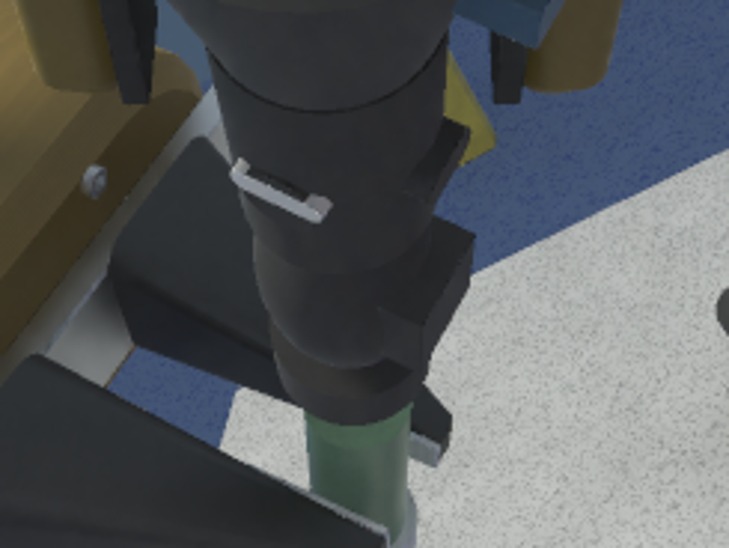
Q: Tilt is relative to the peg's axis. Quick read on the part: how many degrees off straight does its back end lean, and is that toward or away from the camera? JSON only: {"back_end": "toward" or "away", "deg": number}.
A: {"back_end": "toward", "deg": 9}
